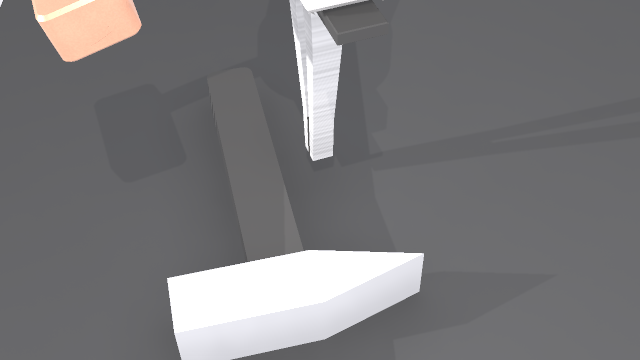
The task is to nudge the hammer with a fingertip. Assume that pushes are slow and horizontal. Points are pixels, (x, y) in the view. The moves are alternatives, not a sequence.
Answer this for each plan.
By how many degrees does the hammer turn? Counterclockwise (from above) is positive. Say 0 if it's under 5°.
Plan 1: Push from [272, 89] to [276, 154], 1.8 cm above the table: 0
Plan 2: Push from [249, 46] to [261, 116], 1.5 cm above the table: 0
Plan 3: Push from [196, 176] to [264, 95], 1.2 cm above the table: -15
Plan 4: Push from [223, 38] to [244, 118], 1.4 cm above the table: 0
